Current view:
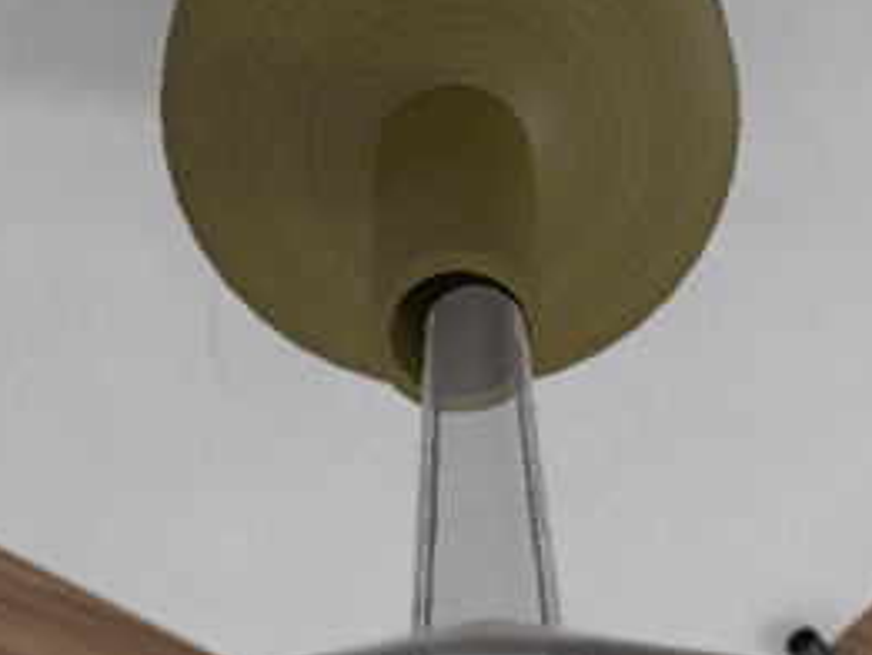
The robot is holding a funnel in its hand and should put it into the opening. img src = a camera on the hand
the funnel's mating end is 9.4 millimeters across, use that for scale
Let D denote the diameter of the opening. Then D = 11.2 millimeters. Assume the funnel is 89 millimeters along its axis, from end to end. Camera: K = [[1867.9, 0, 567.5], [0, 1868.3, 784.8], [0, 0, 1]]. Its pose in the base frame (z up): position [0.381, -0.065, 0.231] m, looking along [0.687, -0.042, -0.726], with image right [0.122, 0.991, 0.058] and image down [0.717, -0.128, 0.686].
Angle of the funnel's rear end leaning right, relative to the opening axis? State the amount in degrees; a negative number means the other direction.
0
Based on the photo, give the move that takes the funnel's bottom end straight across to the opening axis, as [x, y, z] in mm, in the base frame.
[4.4, -1.8, 0.0]
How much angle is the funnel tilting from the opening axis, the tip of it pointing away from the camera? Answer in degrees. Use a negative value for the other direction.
2
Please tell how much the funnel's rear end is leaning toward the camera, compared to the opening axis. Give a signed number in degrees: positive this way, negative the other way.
2
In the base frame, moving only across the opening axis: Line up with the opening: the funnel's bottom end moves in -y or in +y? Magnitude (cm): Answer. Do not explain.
-y, 0.18 cm
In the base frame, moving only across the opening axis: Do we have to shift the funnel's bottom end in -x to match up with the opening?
No
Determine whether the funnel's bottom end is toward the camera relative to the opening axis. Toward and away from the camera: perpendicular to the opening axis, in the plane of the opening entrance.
Yes
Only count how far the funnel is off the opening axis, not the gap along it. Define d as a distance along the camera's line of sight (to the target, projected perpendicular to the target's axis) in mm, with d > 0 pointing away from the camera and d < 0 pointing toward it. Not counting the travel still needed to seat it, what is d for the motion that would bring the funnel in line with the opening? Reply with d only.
4.6
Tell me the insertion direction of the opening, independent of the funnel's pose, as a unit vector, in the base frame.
[0.00, 0.00, -1.00]
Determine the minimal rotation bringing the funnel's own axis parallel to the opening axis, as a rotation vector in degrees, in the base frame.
[0, 2, 0]
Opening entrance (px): [459, 335]
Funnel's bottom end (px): [475, 331]
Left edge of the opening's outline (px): [389, 337]
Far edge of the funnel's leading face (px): [477, 376]
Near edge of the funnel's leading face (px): [474, 285]
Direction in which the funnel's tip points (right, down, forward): [-0.06, -0.65, 0.75]
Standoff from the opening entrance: 0.76 cm
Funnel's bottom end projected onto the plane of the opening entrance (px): [473, 282]
